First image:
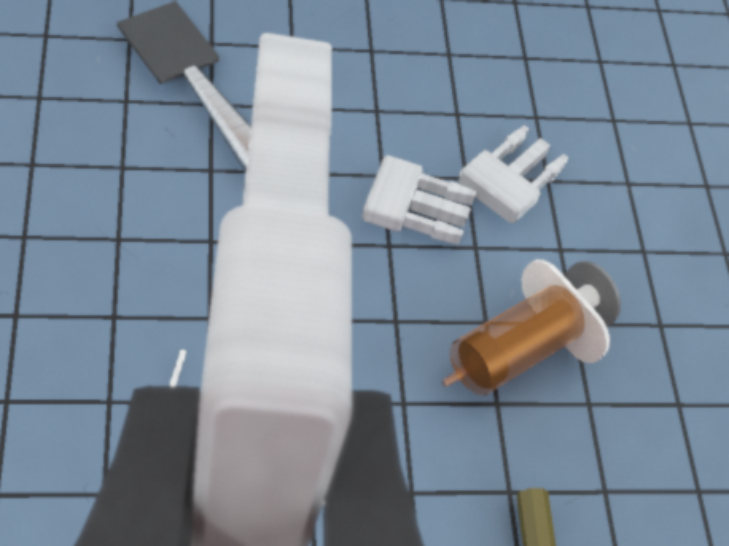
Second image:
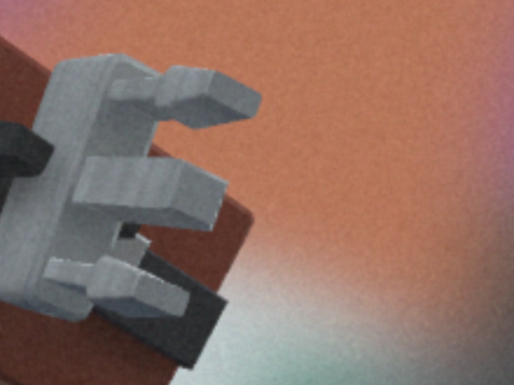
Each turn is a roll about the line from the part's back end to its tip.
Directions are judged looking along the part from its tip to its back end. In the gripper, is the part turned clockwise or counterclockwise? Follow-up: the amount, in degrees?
9° counterclockwise

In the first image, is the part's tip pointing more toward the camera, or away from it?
away
